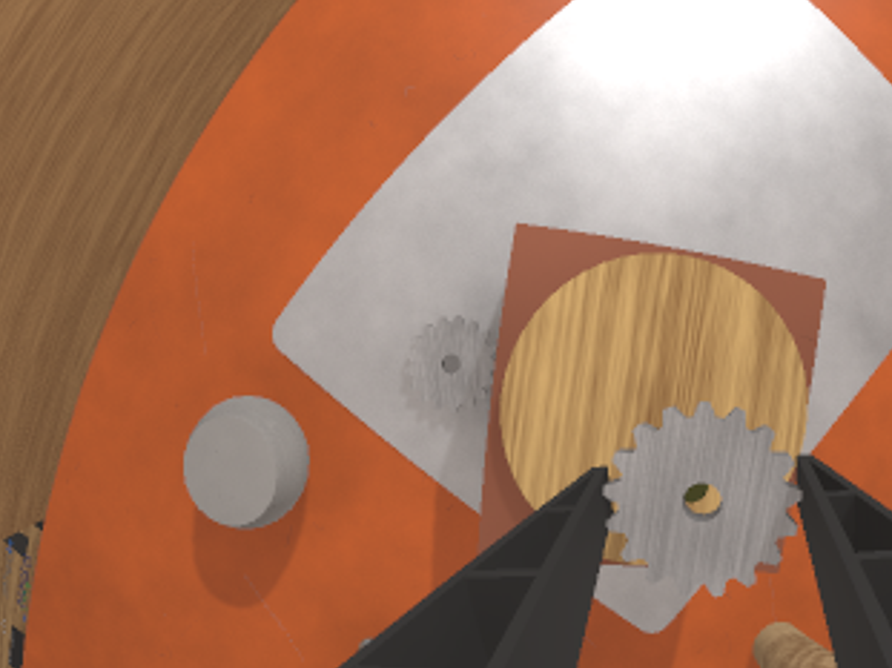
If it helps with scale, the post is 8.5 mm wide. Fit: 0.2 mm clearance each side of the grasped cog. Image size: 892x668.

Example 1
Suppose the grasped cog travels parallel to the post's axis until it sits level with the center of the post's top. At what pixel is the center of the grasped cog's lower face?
(692, 487)
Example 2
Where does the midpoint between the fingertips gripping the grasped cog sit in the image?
(703, 484)
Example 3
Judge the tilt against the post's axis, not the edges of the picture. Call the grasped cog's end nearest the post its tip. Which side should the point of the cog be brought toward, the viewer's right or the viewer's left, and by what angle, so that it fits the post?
The viewer's left, 18°
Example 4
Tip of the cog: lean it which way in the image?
Left
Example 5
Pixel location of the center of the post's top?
(693, 487)
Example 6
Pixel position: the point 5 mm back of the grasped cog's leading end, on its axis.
(702, 499)
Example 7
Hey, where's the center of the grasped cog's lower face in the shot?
(703, 495)
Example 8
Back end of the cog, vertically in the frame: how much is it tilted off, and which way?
4°, up
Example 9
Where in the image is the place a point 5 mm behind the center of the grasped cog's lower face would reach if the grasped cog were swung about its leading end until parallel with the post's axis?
(709, 500)
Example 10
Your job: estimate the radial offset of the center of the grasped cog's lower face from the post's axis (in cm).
0.01 cm
